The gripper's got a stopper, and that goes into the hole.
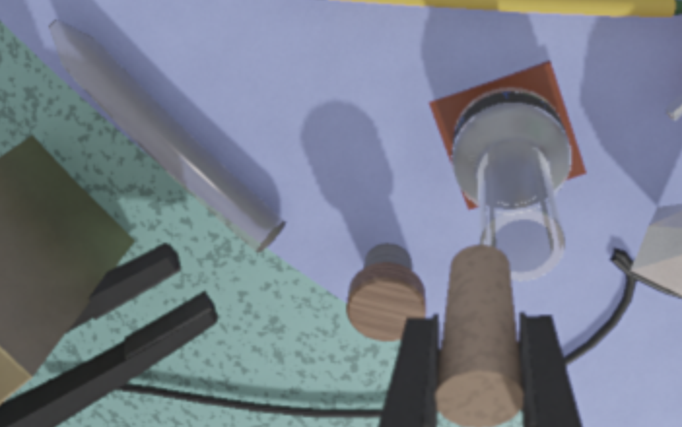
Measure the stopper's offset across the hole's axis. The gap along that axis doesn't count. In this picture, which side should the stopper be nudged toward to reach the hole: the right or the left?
It should be nudged toward the right.

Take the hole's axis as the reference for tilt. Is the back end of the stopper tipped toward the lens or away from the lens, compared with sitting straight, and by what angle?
Away from the lens, 4.3°
